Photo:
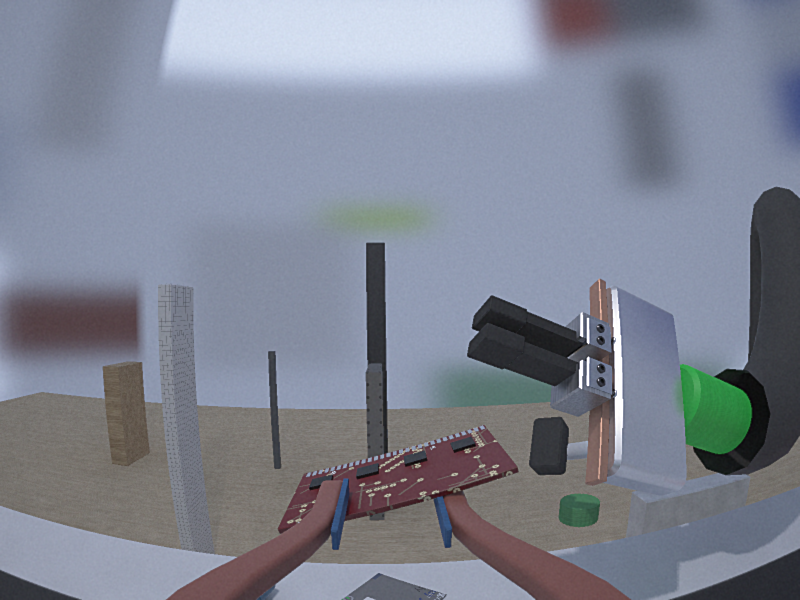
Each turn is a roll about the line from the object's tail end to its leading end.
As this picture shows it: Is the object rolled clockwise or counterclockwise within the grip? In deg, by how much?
15° counterclockwise

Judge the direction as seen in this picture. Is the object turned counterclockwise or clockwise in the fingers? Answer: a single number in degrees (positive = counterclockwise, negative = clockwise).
15

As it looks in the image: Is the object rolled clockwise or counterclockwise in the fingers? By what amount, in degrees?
15° counterclockwise
